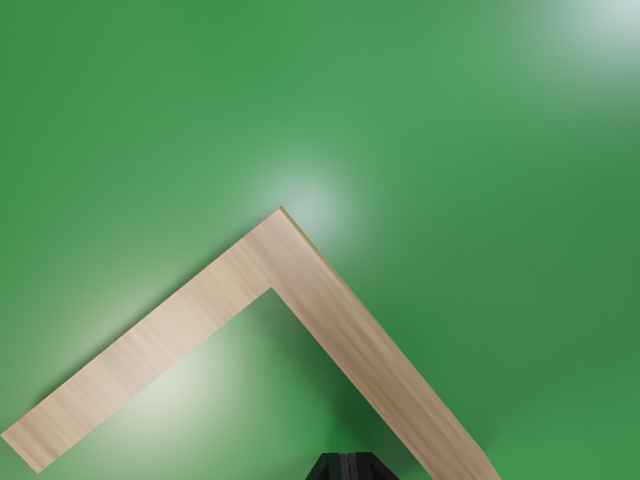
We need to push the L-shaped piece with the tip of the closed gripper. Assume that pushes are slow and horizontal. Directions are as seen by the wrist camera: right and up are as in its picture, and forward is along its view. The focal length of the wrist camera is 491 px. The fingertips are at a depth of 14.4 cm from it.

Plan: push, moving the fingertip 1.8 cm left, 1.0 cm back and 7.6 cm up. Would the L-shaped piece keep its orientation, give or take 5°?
No

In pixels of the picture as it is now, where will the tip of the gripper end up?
(281, 216)

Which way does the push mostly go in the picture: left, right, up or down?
up

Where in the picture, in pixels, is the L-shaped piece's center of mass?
(266, 355)

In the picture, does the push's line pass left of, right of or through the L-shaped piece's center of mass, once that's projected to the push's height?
Right of it
